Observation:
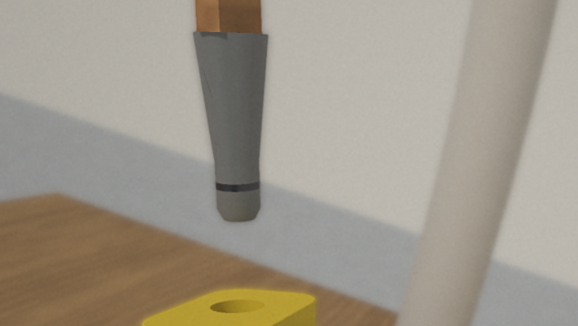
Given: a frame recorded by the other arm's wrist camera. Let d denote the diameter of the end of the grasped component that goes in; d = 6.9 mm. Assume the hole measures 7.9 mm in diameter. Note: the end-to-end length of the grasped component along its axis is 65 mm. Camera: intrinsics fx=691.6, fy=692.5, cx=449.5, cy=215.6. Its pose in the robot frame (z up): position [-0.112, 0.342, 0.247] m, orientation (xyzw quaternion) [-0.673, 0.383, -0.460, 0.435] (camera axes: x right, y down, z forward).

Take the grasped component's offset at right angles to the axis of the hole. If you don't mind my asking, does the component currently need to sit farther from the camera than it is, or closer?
closer
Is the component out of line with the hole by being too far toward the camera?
No
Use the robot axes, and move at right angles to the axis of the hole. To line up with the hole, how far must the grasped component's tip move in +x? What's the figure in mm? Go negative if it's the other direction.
-6.8
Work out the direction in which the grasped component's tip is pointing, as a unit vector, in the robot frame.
[0.12, -0.23, -0.97]
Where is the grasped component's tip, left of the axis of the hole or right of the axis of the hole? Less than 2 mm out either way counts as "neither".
neither
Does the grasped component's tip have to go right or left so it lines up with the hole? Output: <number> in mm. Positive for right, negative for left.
-0.5
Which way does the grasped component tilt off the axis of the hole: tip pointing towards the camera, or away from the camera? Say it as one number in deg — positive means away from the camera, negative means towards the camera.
7
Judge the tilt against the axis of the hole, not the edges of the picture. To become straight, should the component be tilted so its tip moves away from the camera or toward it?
It should be tilted so its tip moves toward the camera.
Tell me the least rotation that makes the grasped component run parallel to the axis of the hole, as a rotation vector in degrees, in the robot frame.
[-3, 6, -2]
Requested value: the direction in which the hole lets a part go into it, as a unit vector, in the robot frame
[0.00, -0.28, -0.96]
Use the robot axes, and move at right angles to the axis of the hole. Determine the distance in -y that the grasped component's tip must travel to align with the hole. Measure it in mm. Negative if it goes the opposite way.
3.7
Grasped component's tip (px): (239,218)
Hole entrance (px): (237,306)
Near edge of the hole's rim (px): (237,312)
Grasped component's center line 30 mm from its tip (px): (230,22)
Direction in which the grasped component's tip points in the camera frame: [-0.03, 0.97, 0.25]
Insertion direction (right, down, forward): [-0.02, 0.99, 0.13]
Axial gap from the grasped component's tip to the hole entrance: 12.2 mm
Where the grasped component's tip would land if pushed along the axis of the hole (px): (240,293)
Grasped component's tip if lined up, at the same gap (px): (236,225)
